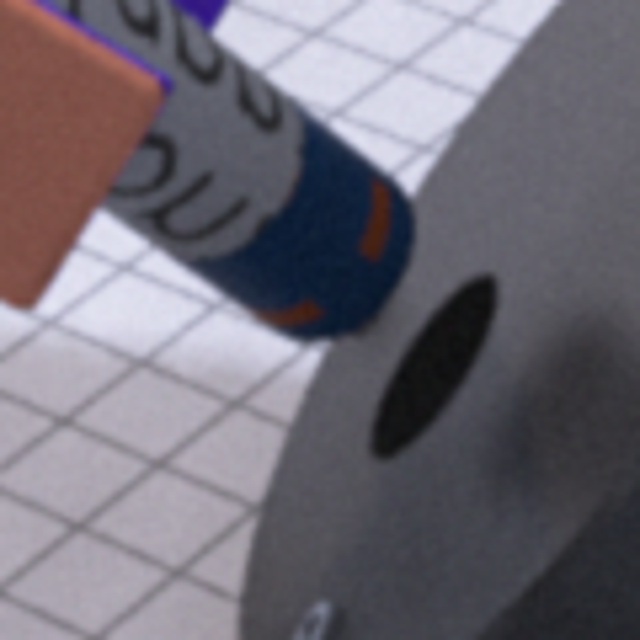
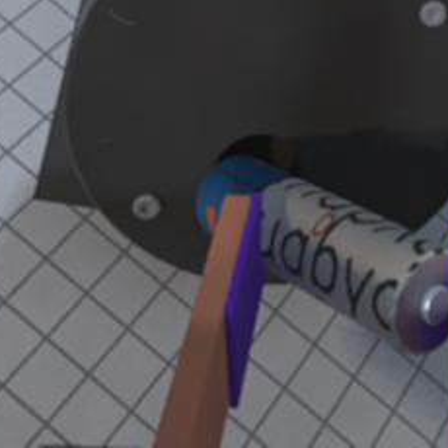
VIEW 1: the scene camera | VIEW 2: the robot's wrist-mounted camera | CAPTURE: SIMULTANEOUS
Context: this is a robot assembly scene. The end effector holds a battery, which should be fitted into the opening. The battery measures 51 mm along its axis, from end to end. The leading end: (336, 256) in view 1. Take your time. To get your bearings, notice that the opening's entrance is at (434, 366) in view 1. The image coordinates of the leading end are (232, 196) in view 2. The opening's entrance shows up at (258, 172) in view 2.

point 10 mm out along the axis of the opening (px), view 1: (322, 294)
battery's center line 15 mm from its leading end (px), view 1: (220, 169)
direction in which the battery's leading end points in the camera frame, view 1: [0.52, 0.43, 0.73]
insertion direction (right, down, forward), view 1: [0.80, 0.53, 0.28]
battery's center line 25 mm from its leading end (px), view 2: (320, 242)
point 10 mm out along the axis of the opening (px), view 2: (262, 203)
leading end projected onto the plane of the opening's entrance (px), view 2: (230, 166)
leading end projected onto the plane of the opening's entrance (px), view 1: (440, 323)

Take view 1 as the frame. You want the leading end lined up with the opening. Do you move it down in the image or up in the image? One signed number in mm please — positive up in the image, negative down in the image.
-2.9

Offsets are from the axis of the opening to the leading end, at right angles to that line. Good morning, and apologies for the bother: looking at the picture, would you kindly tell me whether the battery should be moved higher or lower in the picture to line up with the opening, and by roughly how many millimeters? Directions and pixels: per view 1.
Lower, by 2.9 mm

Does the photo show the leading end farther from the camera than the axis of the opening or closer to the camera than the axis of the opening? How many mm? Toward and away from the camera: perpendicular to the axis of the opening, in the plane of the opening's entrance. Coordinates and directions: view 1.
4.3 mm farther

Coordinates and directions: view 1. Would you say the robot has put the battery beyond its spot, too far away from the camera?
Yes

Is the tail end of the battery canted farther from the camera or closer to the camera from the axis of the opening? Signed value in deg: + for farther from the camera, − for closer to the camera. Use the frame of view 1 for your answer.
-31

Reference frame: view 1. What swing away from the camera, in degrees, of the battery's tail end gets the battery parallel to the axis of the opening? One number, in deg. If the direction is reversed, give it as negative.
+31

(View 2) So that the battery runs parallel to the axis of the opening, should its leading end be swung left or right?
right
